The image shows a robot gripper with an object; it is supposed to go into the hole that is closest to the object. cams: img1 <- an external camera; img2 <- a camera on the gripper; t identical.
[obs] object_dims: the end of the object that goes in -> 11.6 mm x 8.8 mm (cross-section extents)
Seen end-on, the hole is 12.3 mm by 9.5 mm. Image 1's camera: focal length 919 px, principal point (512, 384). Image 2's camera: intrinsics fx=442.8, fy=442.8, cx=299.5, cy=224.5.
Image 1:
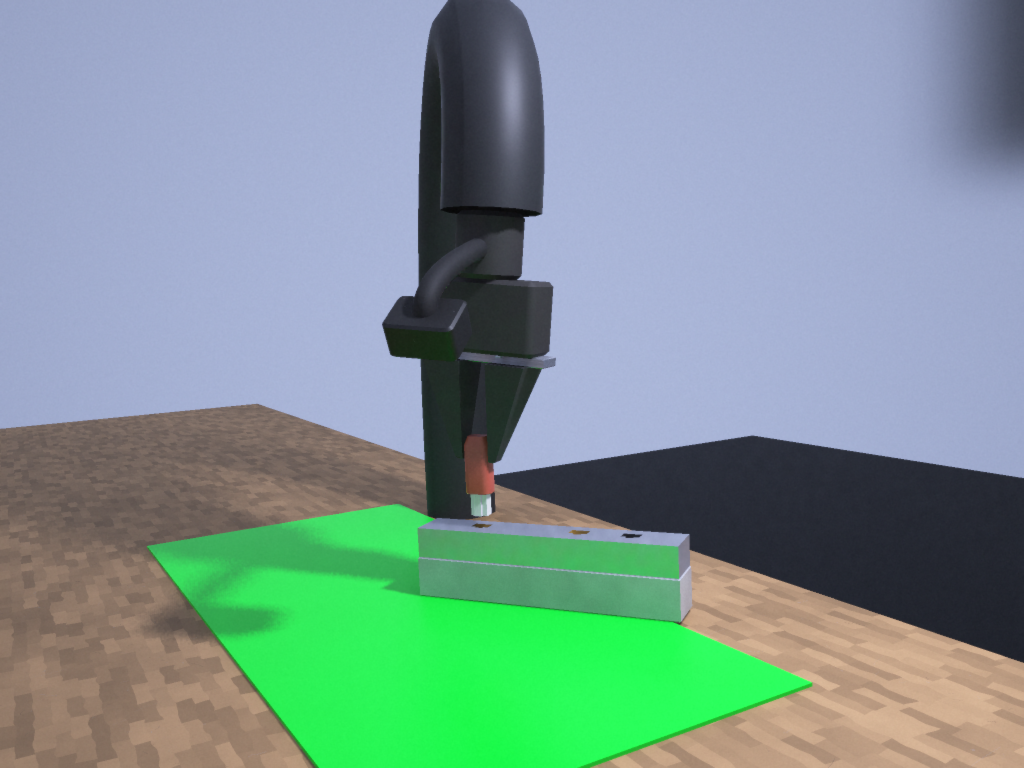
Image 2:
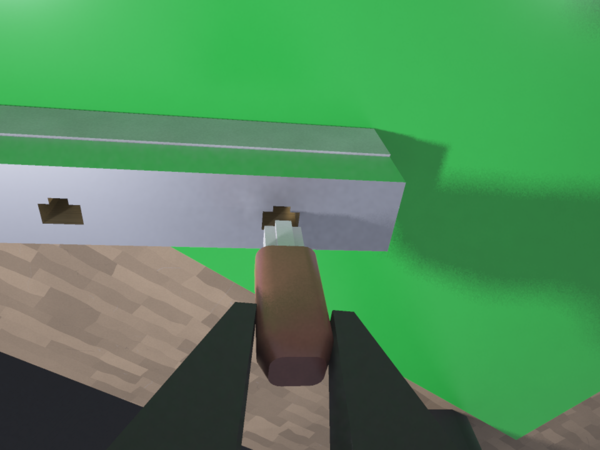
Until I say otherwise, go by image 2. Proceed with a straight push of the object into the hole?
Yes. It's lined up and straight, so slide it straight in.
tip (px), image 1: (481, 514)
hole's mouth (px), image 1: (481, 525)
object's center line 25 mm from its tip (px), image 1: (479, 477)
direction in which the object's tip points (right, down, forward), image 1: [0.04, 0.99, 0.10]
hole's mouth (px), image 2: (280, 221)
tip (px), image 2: (281, 234)
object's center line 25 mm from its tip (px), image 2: (287, 286)
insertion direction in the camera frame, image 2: [-0.10, -0.55, 0.83]
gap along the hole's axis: 7.4 mm
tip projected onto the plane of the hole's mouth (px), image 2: (280, 221)
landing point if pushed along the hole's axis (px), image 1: (482, 525)
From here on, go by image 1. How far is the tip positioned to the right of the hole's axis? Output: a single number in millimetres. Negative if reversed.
0.2
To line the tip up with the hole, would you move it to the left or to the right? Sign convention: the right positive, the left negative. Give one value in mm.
-0.2
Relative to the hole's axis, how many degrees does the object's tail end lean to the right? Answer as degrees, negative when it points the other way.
0.2
